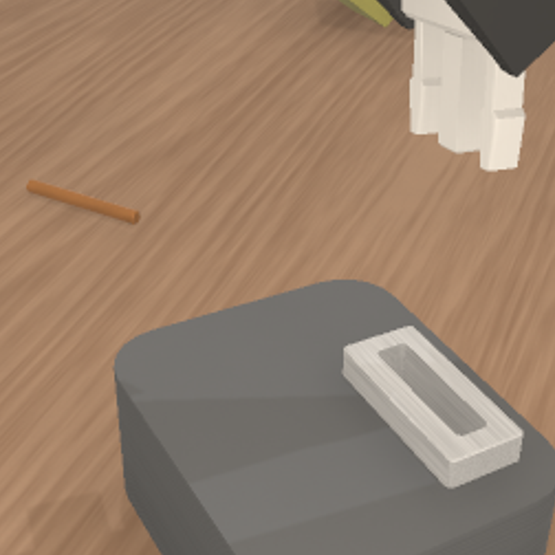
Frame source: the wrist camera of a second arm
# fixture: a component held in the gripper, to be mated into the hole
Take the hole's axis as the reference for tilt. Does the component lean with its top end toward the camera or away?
away
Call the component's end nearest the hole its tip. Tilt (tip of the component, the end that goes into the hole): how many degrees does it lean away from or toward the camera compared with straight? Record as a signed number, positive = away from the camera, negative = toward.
-10°
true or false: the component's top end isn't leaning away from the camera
false
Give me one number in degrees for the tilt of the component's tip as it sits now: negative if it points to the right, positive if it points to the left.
-2°
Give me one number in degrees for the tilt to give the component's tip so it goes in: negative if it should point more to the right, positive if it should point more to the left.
+2°
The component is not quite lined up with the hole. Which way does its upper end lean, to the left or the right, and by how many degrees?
To the left, 2°
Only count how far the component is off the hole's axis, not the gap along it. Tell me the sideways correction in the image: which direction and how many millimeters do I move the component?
Left, 1.1 mm
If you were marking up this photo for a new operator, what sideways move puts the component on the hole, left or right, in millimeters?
Left, 1.1 mm
